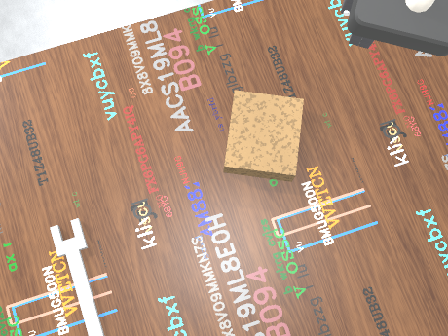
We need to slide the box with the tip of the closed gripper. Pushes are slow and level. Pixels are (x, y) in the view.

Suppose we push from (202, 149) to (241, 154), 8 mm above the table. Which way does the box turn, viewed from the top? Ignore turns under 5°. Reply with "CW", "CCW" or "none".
CCW
